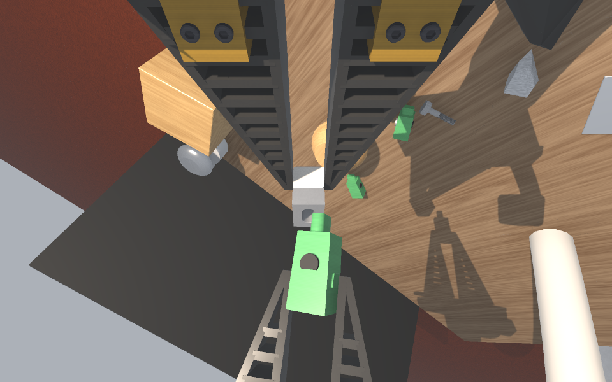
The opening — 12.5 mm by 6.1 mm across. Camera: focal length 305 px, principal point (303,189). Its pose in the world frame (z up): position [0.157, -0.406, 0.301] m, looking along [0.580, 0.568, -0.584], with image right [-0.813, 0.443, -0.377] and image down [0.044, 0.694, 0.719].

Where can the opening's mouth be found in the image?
(308,216)
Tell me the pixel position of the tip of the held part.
(322,215)
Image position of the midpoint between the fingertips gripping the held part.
(316,273)
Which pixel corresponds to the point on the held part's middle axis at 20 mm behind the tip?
(317,262)
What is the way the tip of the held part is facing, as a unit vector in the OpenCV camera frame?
[0.11, -0.96, 0.25]
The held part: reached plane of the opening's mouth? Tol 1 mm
no
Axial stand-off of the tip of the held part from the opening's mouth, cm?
0.86 cm
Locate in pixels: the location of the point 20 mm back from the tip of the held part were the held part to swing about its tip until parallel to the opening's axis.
(323,259)
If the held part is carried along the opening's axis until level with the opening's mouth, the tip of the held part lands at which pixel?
(321,198)
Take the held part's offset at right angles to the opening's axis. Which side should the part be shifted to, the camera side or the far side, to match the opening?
The far side, 15.8 mm.
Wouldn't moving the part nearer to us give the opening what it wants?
No
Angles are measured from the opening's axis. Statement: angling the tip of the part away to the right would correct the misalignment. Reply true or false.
false
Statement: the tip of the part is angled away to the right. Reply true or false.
true
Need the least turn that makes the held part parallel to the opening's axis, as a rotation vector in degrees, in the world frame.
[14, -14, 8]
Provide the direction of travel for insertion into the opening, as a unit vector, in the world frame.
[0.28, -0.24, -0.93]
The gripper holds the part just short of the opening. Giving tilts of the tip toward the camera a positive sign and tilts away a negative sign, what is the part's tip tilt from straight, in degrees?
+20°
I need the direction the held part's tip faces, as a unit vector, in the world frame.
[0.01, -0.48, -0.88]
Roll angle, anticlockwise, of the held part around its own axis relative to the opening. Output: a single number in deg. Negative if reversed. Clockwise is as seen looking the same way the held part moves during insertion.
+22
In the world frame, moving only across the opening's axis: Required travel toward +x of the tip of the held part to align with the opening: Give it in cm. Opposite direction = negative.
+1.27
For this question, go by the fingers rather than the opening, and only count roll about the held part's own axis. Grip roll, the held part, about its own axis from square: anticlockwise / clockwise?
anticlockwise
